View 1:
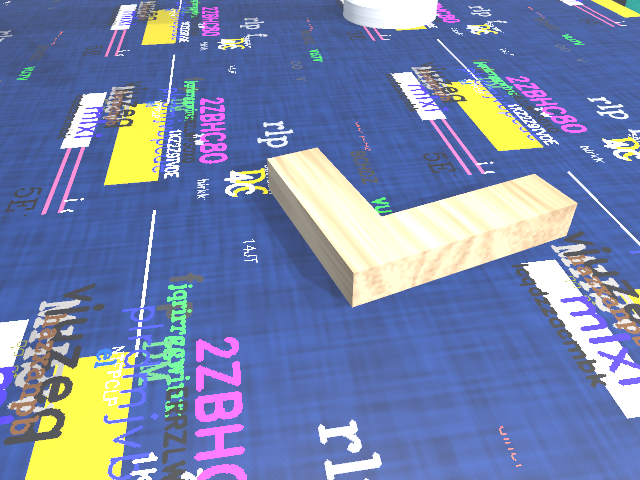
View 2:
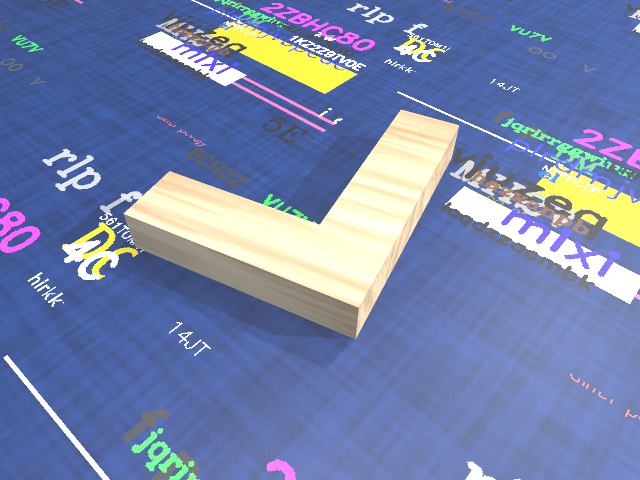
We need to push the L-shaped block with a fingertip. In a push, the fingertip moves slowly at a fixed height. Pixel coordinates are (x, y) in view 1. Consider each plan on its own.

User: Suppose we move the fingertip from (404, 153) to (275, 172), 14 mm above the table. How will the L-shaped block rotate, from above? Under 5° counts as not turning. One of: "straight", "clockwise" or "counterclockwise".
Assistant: counterclockwise

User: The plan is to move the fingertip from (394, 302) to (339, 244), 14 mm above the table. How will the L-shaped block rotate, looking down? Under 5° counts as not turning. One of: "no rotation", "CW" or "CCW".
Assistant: CW

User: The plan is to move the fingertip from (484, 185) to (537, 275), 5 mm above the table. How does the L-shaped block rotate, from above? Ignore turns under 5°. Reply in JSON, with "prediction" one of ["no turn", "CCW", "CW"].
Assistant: {"prediction": "CW"}

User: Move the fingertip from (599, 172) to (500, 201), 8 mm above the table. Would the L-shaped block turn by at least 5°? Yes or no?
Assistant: No

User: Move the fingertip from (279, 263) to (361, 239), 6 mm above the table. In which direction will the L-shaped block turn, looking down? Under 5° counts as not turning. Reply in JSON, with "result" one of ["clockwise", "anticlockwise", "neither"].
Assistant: {"result": "neither"}

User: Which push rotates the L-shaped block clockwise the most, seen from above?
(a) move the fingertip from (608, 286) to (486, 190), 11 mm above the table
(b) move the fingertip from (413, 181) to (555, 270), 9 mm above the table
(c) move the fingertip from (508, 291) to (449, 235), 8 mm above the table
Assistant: (b)
